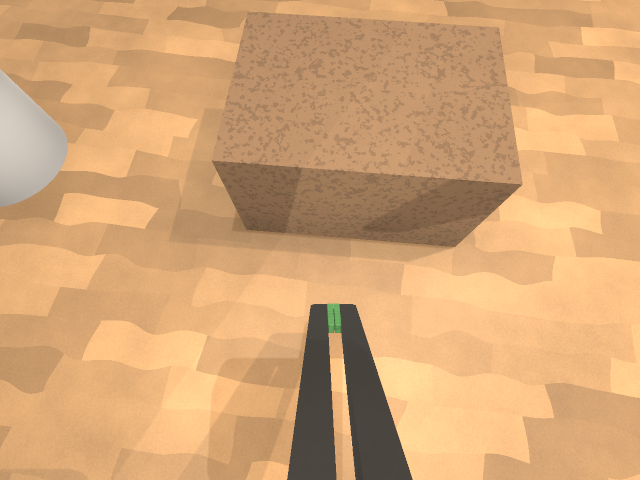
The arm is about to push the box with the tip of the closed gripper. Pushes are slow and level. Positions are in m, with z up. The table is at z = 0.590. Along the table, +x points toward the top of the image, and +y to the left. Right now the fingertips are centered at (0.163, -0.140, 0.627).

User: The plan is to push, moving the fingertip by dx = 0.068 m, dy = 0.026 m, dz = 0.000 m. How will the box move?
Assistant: It slides, and turns clockwise by about 15° (seen from above).

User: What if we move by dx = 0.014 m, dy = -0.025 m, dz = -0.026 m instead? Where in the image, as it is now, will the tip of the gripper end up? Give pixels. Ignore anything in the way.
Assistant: (381, 289)

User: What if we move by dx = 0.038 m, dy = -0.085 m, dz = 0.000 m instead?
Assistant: (520, 223)

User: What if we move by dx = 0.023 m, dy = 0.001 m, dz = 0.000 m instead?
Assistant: (329, 253)

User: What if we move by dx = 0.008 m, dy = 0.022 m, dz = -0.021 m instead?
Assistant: (284, 297)
